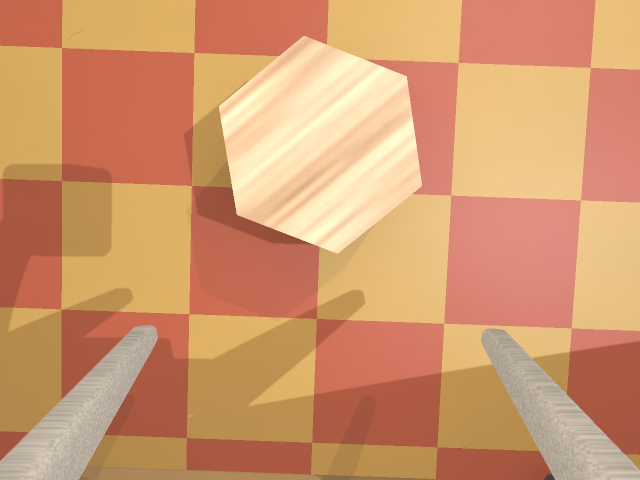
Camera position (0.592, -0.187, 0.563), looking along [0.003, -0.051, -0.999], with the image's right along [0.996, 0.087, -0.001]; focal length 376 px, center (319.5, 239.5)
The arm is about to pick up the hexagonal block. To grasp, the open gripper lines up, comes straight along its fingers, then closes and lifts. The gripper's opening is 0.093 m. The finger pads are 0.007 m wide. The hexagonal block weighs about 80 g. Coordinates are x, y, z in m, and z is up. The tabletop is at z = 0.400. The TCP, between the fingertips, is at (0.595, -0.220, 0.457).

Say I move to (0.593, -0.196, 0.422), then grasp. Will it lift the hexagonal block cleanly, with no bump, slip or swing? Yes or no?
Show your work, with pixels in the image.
Open fingertips: (196, 243) and (444, 245)
Their height above the table: 0.022 m
Way in: clear.
The fingers overlap it by 0.013 m from their tips.
They meet a corner or a slope.
That's too steep for friction to hold.
Answer: No

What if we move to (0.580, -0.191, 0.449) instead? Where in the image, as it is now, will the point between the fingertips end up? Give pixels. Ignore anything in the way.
(278, 228)

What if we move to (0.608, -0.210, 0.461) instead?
(370, 310)

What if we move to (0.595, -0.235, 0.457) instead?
(315, 385)
